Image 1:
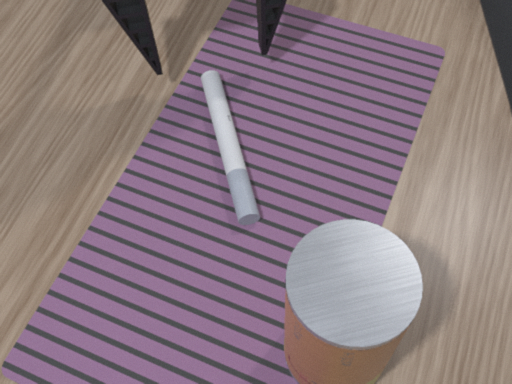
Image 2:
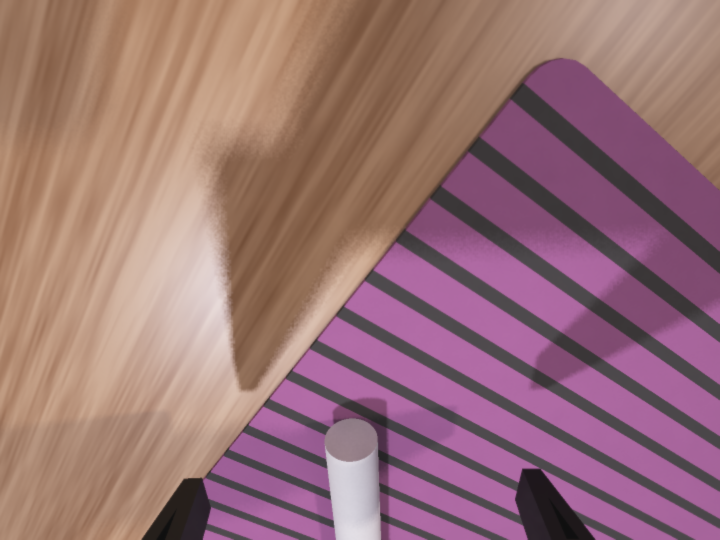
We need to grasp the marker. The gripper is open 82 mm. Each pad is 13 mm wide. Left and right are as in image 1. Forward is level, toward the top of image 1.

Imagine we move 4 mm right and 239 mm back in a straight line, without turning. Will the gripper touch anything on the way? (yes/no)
yes
